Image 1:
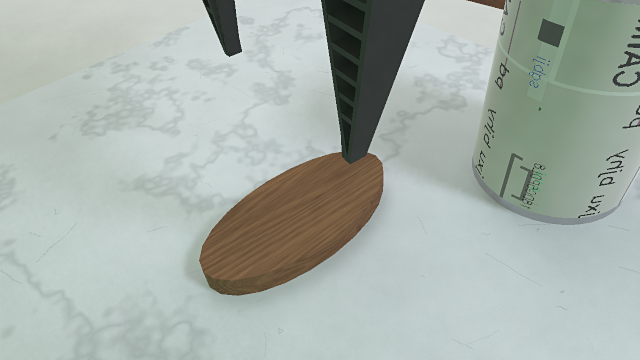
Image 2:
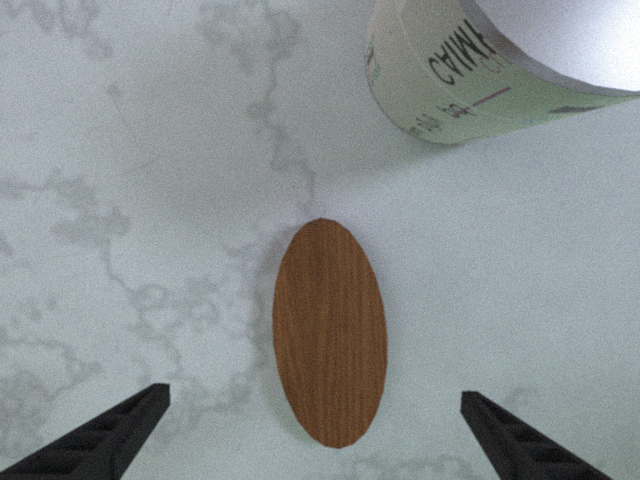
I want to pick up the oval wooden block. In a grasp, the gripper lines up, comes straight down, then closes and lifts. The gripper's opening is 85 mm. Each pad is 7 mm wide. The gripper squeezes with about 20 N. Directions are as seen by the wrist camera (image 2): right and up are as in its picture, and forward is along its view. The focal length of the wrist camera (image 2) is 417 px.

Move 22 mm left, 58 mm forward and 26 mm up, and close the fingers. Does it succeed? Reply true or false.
false
